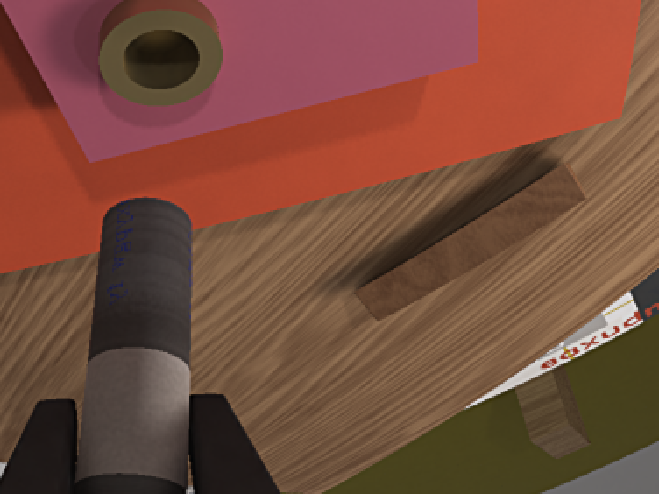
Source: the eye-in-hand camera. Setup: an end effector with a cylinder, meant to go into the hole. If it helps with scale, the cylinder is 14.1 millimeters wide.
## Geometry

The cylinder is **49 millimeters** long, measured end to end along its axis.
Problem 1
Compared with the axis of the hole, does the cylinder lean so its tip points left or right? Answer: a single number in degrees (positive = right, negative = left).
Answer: +5

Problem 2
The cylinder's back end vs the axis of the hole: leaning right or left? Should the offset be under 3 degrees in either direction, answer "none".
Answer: left

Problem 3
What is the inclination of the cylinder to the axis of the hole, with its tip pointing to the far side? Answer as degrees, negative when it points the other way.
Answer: +1

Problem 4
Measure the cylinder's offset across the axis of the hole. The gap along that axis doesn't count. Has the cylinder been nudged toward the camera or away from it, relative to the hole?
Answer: Away from it

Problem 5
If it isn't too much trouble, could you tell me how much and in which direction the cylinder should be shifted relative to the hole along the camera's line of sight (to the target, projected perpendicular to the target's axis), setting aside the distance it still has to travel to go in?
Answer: 3.8 mm toward the camera

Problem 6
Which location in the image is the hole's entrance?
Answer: [161, 60]

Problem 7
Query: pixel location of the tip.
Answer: [147, 226]

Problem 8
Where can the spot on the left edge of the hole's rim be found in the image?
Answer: [122, 63]

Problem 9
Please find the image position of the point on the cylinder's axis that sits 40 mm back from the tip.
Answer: [131, 469]

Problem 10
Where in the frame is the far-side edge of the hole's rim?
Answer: [163, 89]

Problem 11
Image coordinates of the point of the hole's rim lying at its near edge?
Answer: [158, 29]

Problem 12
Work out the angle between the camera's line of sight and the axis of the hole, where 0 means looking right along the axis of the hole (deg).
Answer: 39 degrees

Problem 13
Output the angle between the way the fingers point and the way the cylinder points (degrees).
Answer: 28 degrees

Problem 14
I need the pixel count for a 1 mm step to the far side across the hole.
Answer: 4.1

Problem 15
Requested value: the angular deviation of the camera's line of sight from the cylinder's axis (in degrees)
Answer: 51 degrees

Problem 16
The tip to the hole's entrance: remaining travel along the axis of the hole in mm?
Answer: 36.2 mm

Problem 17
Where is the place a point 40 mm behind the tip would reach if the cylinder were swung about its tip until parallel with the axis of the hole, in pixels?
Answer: [161, 470]

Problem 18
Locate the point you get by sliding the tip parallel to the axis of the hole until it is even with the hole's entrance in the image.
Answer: [137, 77]
